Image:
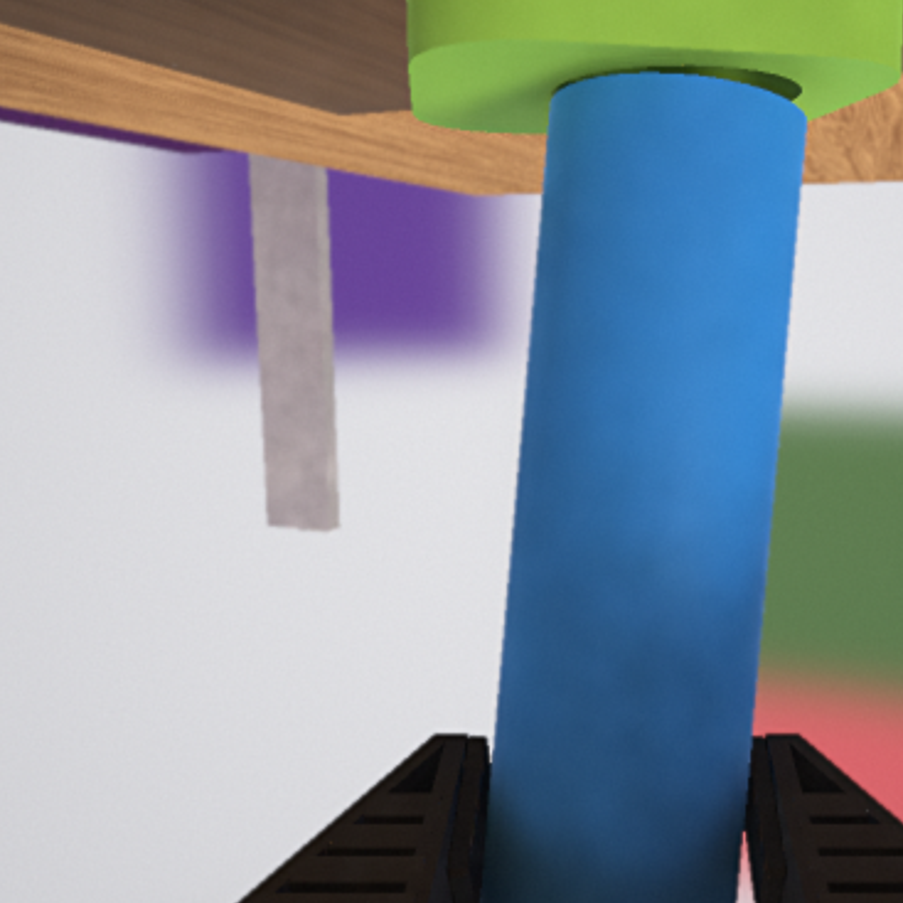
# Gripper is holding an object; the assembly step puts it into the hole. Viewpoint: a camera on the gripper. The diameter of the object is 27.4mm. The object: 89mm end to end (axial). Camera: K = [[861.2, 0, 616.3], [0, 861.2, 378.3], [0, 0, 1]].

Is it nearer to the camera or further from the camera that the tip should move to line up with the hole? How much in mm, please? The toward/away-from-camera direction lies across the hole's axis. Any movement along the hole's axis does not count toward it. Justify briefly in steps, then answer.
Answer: Tip at [677, 119], hole at [676, 95]
Gap along the axis ≈ 3.3 mm
Pushed straight in, it lands at [677, 87]
Its miss has a component of 8.3 px nearer to the camera
Scale that way ≈ 1.95 px/mm
Offset = 8.3 / 1.95 = 4.3 mm
Answer: 4.3 mm further

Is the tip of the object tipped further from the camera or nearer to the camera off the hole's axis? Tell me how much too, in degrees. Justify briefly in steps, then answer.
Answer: Tip at [677, 119]
50 mm back along its center line: [636, 582]
If it were straight, that would be at [673, 569]
The difference has a component of 18.5 px nearer to the camera
At about 3.1 px/mm, that's 18.5 / 3.1 = 6.0 mm
Its rear end leans asin(6.0 / 50) = 7° that way, so its tip points further from the camera
Answer: 7 degrees further

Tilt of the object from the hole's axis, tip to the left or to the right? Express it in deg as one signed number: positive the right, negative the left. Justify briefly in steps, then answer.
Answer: Tip at [677, 119]
50 mm back along its center line: [636, 582]
If it were straight, that would be at [673, 569]
The difference has a component of 36.5 px to the left
At about 9.02 px/mm, that's 36.5 / 9.02 = 4.0 mm
Its rear end leans asin(4.0 / 50) = 5° that way, so its tip points to the right
Answer: 5

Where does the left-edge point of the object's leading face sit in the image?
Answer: [551, 110]

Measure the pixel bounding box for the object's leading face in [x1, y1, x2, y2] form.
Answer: [550, 73, 807, 153]

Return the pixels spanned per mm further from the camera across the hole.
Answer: 1.9

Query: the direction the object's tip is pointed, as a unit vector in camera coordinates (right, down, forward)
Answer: [0.09, -1.00, 0.00]

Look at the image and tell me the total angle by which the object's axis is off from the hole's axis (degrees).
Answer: 8
